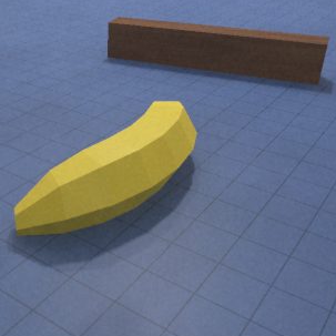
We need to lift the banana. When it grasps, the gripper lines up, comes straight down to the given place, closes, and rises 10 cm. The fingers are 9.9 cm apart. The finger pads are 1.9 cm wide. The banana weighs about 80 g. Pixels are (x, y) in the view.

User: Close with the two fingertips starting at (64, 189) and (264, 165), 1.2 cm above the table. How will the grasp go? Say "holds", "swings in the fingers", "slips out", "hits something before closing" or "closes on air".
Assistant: hits something before closing
